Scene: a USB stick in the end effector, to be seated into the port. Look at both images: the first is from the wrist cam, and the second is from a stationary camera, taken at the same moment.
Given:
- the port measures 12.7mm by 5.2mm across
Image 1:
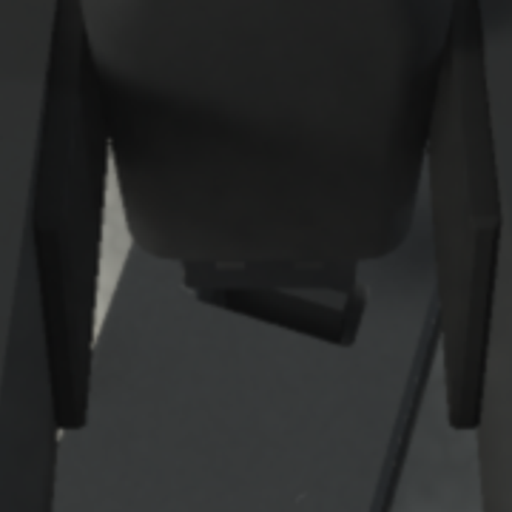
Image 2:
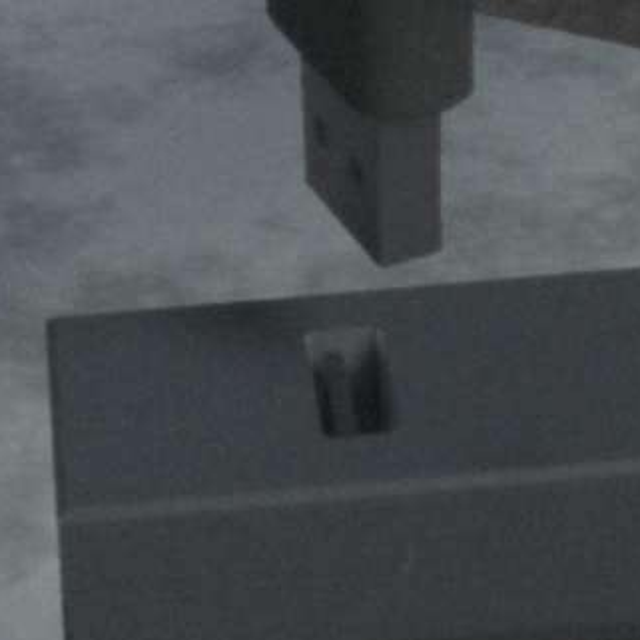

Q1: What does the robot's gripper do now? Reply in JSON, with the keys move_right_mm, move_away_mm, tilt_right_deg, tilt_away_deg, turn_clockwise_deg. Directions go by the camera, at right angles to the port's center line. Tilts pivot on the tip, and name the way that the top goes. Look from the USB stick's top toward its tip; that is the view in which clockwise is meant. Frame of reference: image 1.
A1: {"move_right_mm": 0.9, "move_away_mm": 1.4, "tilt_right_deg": 0, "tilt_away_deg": 0, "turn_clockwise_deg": 18}
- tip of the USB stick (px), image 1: (269,258)
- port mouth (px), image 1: (282,291)
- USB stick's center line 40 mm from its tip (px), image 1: (267,30)
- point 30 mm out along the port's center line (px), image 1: (283,155)
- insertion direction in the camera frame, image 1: [0.00, 0.47, 0.88]
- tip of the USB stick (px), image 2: (372,218)
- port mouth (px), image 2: (352,380)
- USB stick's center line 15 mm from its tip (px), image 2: (366,11)
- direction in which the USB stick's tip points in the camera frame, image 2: [0.05, 0.79, 0.61]
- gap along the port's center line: 13.0 mm
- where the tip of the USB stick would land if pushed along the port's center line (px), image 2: (376,382)
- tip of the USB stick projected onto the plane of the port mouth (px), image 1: (270,309)
